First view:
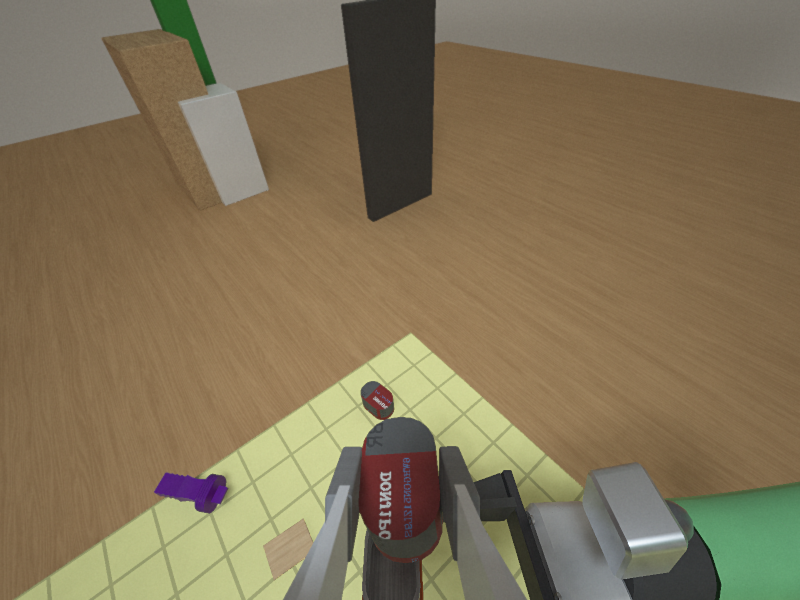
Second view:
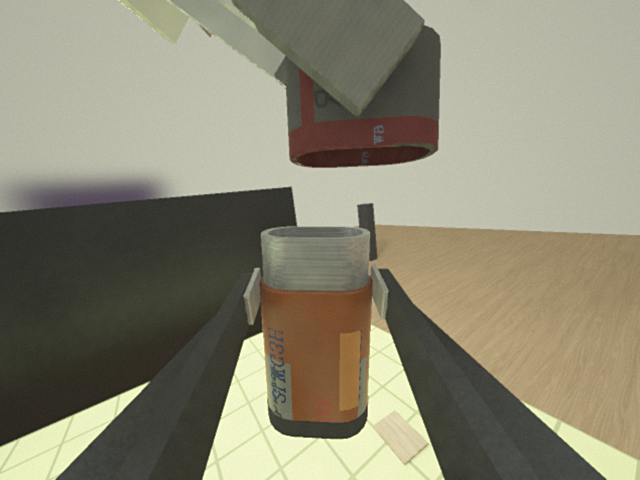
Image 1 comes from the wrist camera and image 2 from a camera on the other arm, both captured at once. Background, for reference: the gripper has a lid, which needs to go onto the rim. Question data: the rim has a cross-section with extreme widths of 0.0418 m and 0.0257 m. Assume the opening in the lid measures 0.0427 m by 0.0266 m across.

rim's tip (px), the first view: (391, 560)
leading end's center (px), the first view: (406, 499)
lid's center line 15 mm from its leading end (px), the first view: (402, 485)
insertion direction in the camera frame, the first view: [0.02, 0.78, 0.63]
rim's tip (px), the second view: (315, 231)
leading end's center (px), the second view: (360, 158)
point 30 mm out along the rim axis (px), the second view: (314, 150)
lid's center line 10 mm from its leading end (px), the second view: (359, 127)
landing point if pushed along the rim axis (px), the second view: (358, 235)
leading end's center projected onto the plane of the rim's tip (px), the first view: (406, 521)
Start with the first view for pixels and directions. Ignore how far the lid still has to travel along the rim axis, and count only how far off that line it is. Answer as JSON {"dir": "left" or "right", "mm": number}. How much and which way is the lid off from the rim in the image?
{"dir": "right", "mm": 9}
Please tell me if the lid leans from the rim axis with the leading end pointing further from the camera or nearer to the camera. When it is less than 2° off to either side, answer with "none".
none
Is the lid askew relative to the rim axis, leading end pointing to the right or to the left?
right
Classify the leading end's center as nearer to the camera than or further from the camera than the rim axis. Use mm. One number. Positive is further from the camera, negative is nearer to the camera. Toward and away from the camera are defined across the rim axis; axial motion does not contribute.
15
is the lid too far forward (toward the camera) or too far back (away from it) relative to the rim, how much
too far back, 15 mm
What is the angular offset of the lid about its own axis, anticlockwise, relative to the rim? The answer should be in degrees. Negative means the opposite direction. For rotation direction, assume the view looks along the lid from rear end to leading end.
0
